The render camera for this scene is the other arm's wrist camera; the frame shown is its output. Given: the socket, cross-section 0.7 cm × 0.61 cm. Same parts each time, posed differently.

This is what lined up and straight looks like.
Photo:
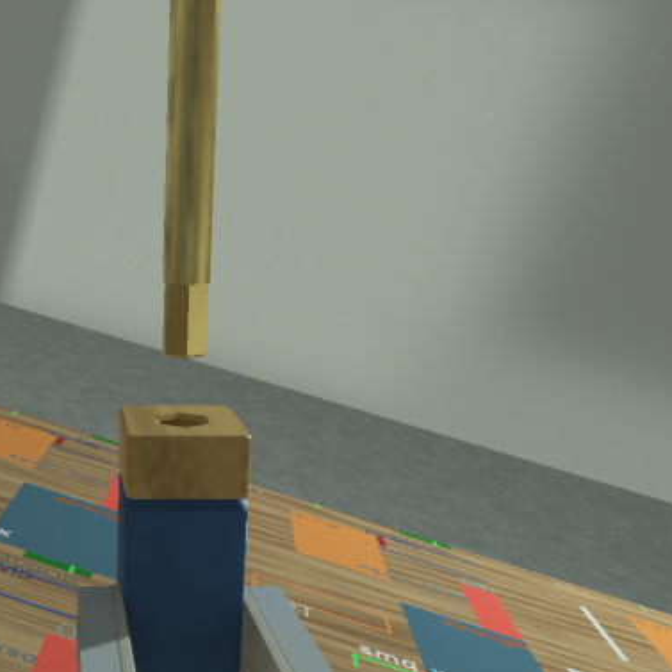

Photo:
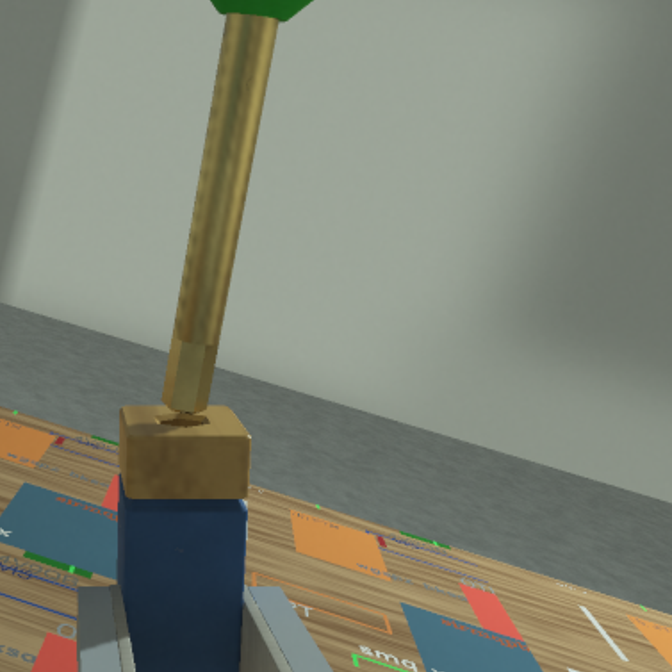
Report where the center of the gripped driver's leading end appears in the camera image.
x=183, y=407

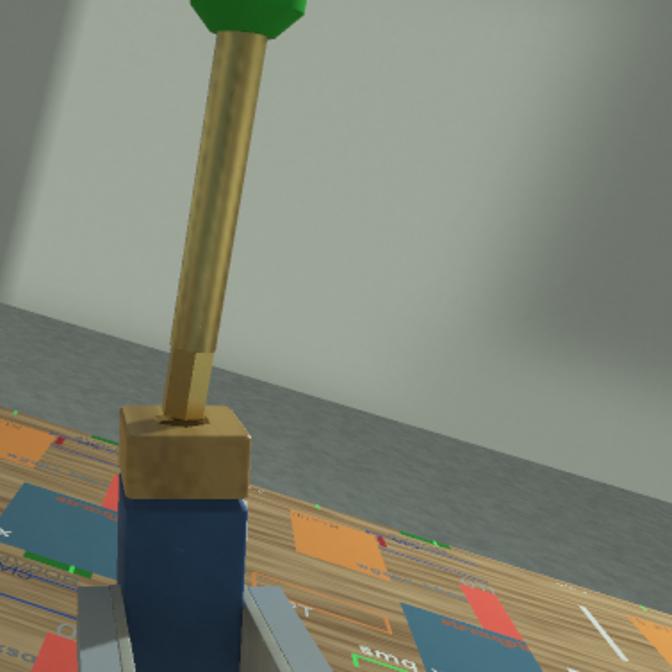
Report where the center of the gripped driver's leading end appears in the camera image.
x=181, y=416

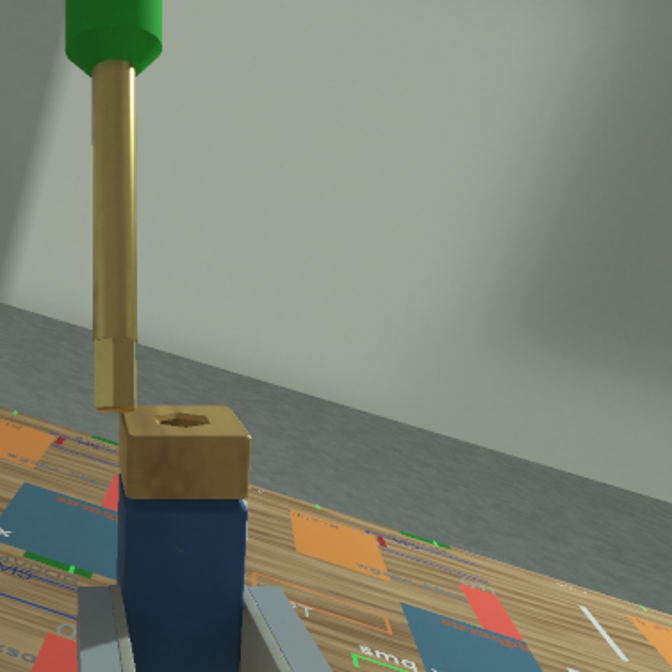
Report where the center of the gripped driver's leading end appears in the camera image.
x=115, y=411

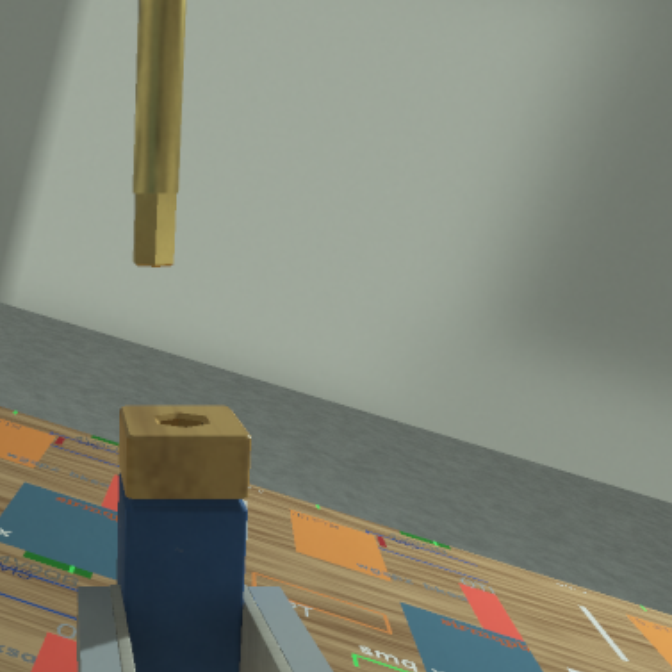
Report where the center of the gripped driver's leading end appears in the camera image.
x=153, y=265

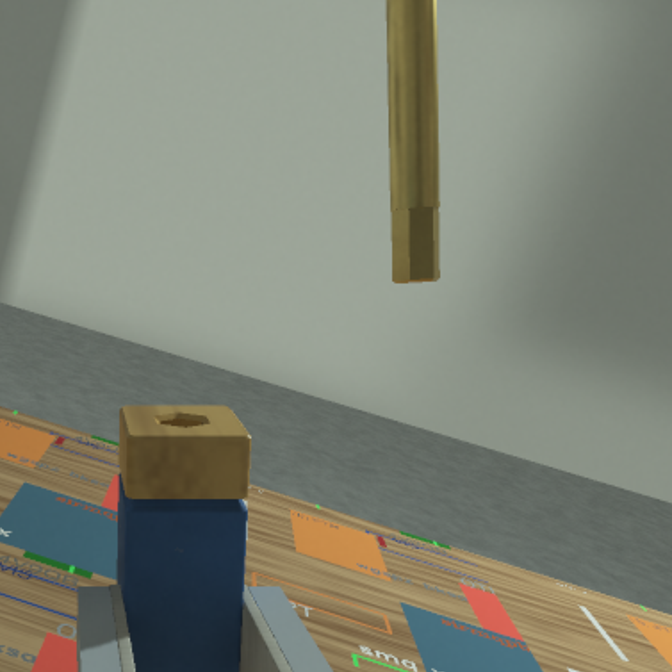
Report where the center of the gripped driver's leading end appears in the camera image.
x=416, y=282

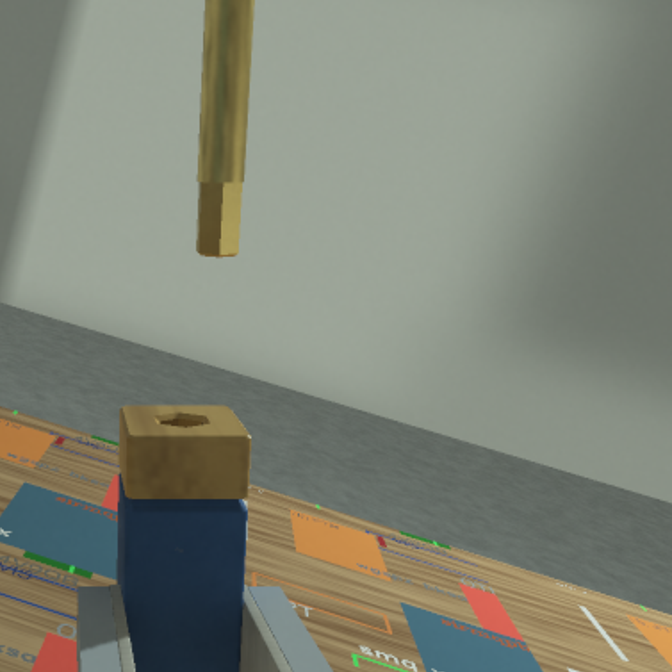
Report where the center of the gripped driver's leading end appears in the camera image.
x=216, y=254

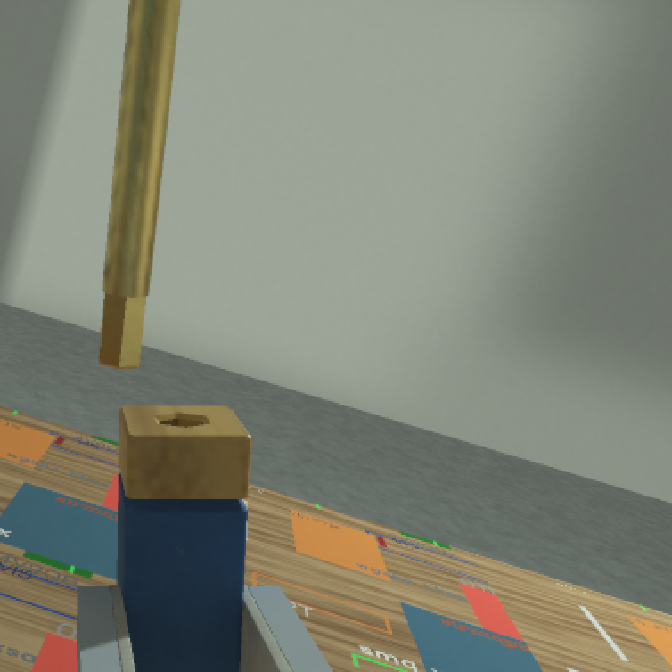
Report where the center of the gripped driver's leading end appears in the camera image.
x=118, y=363
